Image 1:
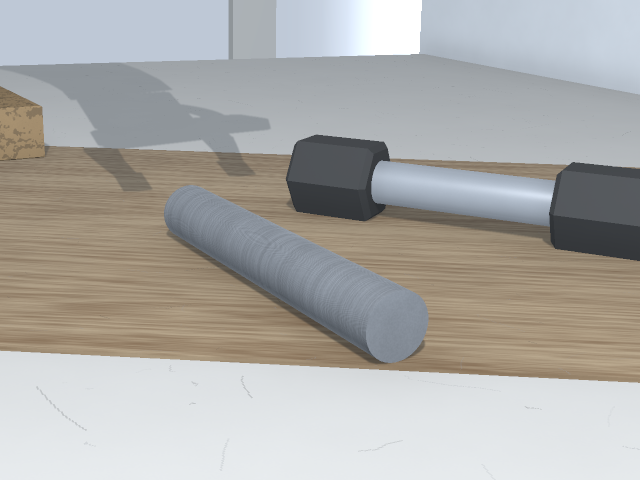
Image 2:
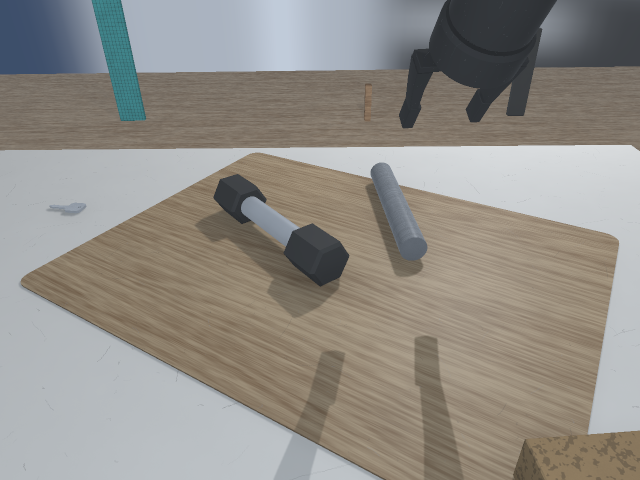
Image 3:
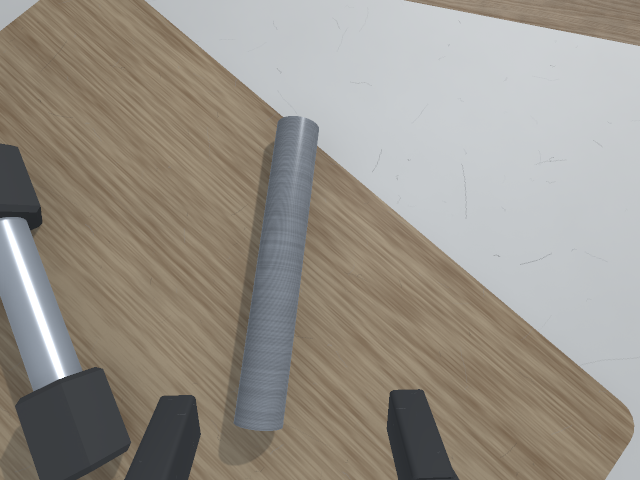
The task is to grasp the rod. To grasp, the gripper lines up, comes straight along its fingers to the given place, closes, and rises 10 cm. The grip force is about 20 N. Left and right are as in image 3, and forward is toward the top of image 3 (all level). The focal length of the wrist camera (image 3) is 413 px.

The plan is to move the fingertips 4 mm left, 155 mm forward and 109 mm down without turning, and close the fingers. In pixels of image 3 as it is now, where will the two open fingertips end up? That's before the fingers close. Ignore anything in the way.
(253, 117) and (340, 117)

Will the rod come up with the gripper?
No.
